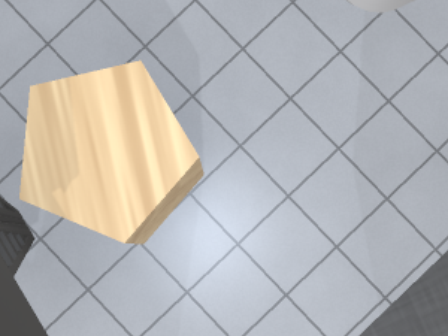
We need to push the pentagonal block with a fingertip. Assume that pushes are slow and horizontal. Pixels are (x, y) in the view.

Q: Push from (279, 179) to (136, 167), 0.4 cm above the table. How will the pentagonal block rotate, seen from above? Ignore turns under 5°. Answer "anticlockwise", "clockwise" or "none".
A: none
